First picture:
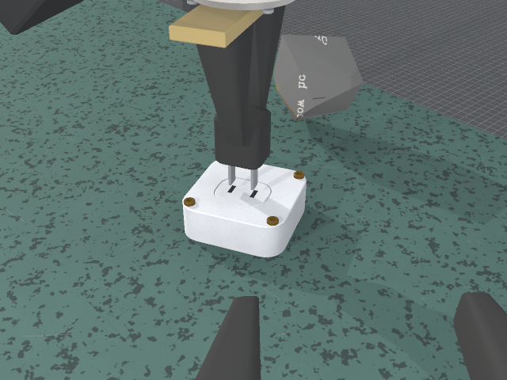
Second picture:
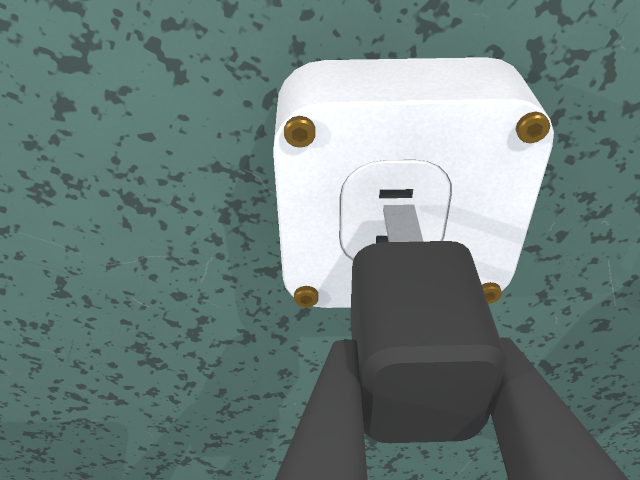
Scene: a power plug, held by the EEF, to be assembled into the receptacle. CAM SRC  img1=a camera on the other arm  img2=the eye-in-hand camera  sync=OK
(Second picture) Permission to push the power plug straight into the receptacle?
Yes. It's lined up and straight, so push it straight in.
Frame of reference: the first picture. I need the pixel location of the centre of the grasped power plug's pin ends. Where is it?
(243, 185)
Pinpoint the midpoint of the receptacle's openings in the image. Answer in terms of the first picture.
(242, 191)
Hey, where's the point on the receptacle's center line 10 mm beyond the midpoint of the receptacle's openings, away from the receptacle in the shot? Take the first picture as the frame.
(242, 175)
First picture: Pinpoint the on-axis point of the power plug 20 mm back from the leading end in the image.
(242, 152)
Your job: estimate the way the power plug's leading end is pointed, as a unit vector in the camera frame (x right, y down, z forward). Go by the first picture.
[0.00, 0.83, 0.56]
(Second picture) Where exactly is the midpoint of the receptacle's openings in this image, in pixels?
(393, 217)
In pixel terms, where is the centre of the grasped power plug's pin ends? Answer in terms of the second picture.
(395, 230)
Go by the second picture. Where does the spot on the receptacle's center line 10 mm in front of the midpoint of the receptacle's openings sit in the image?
(399, 247)
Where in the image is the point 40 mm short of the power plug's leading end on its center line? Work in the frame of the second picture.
(427, 390)
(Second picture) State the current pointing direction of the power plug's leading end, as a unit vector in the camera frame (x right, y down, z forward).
[-0.02, -0.65, 0.76]
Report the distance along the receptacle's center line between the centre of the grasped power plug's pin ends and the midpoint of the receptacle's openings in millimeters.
4.2 mm
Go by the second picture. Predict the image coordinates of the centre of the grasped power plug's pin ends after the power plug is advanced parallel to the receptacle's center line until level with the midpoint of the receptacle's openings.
(393, 218)
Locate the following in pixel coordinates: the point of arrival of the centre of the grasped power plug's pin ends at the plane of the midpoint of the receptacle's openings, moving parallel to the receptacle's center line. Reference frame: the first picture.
(243, 191)
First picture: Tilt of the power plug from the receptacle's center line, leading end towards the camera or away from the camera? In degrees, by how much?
towards, 0.5°
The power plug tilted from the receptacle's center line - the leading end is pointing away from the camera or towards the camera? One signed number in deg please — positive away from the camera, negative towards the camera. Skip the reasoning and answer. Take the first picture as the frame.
-0.5
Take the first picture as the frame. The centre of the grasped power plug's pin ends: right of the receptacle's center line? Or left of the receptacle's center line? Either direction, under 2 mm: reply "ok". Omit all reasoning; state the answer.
ok
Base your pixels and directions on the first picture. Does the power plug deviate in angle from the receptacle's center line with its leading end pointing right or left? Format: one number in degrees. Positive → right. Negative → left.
0.0
